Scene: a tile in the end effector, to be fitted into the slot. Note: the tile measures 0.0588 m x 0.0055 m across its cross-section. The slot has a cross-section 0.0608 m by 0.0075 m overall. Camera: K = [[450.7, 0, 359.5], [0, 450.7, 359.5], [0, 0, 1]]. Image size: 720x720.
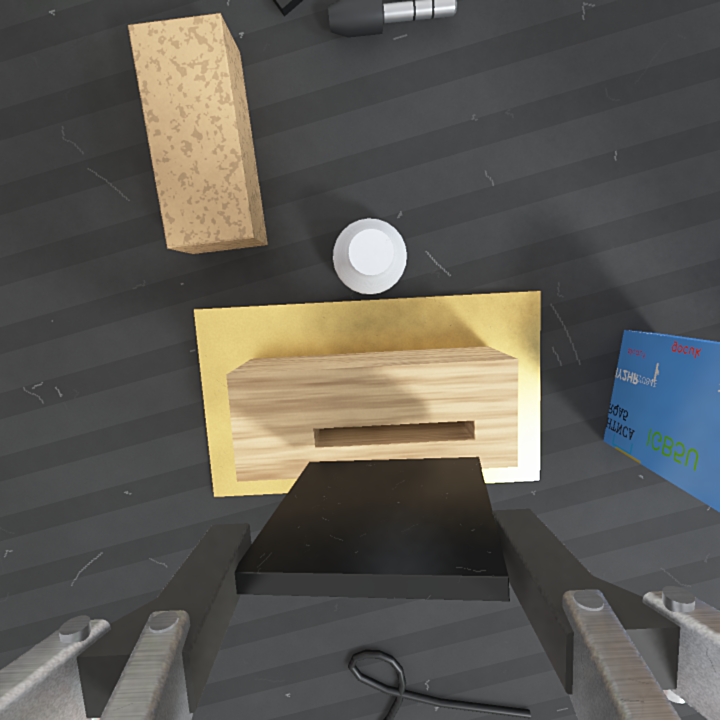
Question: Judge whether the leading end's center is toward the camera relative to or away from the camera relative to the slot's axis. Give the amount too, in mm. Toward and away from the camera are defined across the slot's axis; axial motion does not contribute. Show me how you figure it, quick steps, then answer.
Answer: Leading end at (392, 466), slot at (394, 434)
Gap along the axis ≈ 15.8 mm
Pushed straight in, it lands at (389, 450)
Its miss has a component of 14.7 px away from the camera
Scale that way ≈ 2.53 px/mm
Offset = 14.7 / 2.53 = 5.8 mm
Answer: Away, 5.8 mm

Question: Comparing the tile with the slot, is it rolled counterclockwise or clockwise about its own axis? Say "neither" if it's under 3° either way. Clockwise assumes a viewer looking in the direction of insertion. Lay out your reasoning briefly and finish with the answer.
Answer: Across its leading end, its midline runs from (310, 468) to (479, 464)
Matched to the slot, that would run from (310, 465) to (479, 467)
So it's rolled about 2° counterclockwise
Answer: neither

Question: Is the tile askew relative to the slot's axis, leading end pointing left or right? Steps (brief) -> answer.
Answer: Leading end at (392, 466)
50 mm back along its center line: (372, 550)
If it were straight, that would be at (407, 547)
The difference has a component of 35.2 px left
At about 4.21 px/mm, that's 35.2 / 4.21 = 8.4 mm
Its tail end leans asin(8.4 / 50) = 10° that way, so its leading end points right
Answer: Right

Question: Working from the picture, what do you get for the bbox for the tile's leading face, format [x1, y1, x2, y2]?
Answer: [309, 456, 479, 475]

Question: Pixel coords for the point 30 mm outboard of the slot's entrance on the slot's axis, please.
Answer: (401, 464)

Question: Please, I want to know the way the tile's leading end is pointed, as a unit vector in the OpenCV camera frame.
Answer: [0.16, -0.17, 0.97]

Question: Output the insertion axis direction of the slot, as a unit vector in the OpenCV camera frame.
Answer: [0.00, -0.15, 0.99]

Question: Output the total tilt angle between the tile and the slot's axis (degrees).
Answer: 10°
